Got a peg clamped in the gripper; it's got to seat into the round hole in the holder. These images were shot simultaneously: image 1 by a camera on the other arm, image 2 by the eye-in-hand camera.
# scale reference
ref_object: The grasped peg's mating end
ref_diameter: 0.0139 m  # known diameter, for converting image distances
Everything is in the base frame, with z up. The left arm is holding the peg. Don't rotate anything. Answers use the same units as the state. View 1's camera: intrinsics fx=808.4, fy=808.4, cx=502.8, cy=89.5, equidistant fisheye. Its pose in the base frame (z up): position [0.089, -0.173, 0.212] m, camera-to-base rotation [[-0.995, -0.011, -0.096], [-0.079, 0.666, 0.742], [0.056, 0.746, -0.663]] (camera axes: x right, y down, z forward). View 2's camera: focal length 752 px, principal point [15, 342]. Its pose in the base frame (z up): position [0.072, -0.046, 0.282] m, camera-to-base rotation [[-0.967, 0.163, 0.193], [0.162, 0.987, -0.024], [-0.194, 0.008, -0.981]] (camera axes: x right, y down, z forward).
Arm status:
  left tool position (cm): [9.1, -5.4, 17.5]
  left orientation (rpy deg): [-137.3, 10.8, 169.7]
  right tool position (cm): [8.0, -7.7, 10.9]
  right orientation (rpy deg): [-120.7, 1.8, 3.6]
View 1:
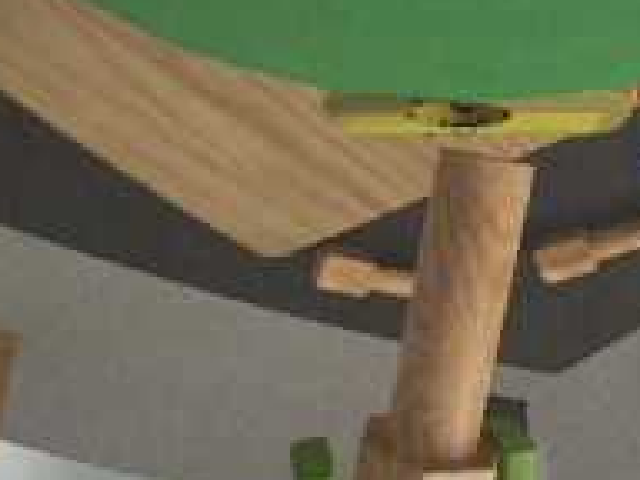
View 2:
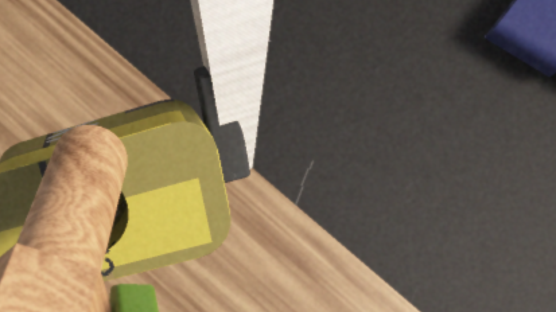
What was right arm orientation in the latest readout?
[-120.7, 1.8, 3.6]
